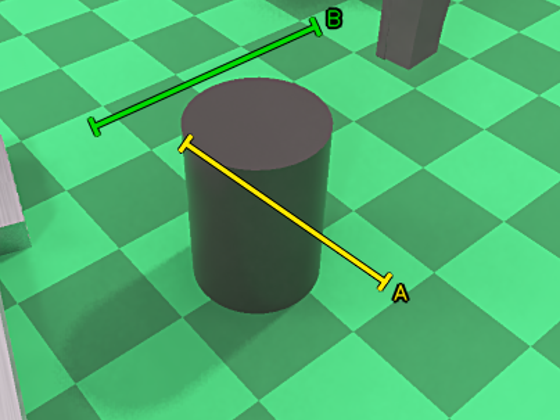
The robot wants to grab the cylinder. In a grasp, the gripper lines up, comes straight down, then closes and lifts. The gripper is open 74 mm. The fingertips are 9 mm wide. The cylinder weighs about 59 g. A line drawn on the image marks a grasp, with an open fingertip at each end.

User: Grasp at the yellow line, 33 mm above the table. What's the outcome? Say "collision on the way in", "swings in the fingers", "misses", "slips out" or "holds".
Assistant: holds
